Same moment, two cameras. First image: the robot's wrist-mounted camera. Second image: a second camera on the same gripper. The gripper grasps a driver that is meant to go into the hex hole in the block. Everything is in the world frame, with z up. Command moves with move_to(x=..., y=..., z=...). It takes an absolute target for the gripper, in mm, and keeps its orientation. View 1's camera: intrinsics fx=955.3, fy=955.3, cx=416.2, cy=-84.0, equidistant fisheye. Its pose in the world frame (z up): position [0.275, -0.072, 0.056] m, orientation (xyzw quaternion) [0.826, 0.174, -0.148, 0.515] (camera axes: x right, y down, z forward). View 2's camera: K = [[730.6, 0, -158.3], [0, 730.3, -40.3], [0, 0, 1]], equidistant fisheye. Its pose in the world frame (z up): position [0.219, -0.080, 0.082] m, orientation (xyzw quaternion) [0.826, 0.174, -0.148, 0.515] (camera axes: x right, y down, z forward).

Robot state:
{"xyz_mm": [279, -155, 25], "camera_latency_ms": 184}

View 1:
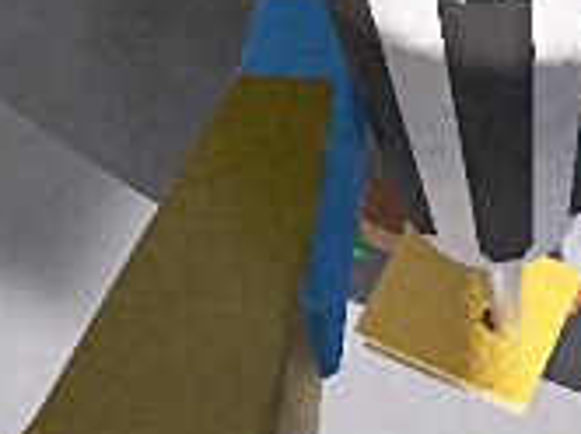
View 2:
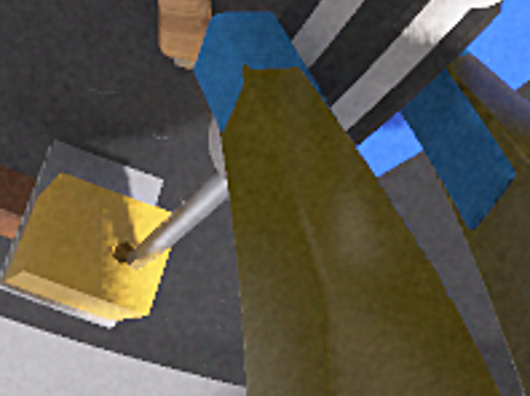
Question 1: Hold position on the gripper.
move_to(x=279, y=-155, z=25)
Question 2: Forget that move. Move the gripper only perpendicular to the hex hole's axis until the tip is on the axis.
move_to(x=276, y=-156, z=23)
